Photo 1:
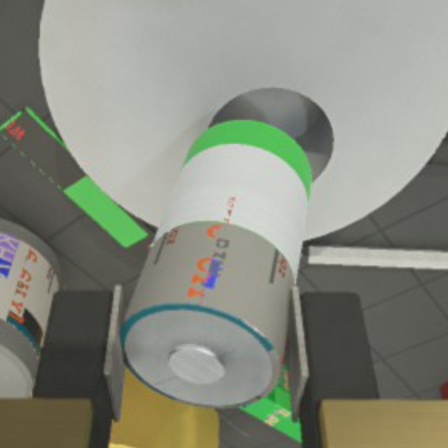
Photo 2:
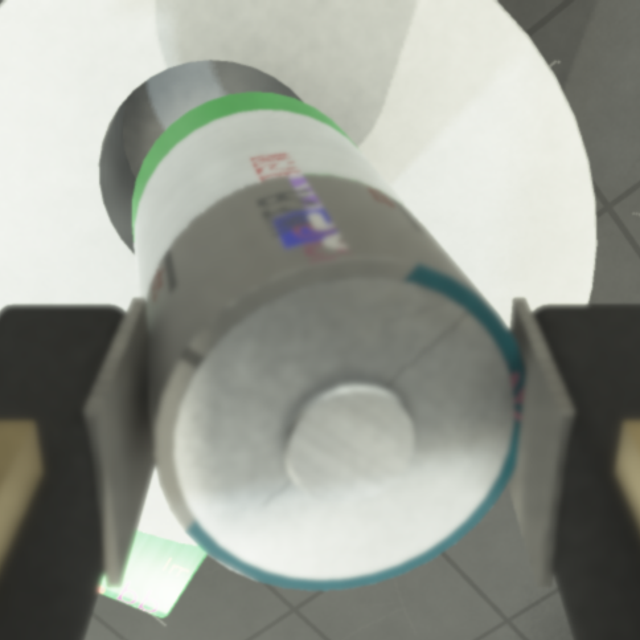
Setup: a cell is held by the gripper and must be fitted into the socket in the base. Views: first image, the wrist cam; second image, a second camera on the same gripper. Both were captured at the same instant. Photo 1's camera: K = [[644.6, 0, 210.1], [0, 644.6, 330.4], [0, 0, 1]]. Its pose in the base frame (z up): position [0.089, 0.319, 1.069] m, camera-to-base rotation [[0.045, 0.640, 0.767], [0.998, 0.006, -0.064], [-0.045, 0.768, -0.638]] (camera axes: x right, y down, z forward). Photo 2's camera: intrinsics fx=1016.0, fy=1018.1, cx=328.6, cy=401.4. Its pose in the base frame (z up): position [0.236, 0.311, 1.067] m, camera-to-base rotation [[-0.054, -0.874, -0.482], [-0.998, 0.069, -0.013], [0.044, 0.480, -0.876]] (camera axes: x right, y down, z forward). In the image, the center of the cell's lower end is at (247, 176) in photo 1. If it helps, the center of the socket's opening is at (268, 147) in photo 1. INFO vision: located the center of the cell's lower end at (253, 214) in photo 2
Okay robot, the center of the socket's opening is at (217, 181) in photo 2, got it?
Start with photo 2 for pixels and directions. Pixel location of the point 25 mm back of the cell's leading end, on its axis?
(282, 282)
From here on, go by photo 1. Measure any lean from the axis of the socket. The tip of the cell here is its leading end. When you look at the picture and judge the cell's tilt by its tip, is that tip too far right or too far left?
The tip is too far right.
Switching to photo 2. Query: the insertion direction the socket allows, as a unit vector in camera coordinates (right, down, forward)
[-0.04, -0.48, 0.88]
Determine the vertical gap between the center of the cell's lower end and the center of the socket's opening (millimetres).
14.0
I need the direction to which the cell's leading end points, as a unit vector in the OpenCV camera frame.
[-0.20, -0.47, 0.86]
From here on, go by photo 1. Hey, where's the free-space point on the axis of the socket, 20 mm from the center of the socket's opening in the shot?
(269, 193)
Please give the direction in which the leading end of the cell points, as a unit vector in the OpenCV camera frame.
[0.20, -0.75, 0.63]
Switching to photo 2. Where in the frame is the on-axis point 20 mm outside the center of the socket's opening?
(209, 225)
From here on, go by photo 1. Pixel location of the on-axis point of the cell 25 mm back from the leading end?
(230, 241)
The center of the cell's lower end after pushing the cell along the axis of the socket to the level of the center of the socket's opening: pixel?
(247, 144)
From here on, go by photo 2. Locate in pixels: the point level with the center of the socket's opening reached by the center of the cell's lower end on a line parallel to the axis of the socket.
(255, 184)
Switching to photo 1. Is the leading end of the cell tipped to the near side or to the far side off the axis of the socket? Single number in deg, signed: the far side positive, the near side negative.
1
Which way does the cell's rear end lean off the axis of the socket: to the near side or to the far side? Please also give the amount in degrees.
1° to the near side
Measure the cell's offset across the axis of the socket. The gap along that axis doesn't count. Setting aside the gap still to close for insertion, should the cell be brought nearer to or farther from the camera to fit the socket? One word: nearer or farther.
farther
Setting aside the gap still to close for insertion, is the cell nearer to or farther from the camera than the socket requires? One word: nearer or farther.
nearer
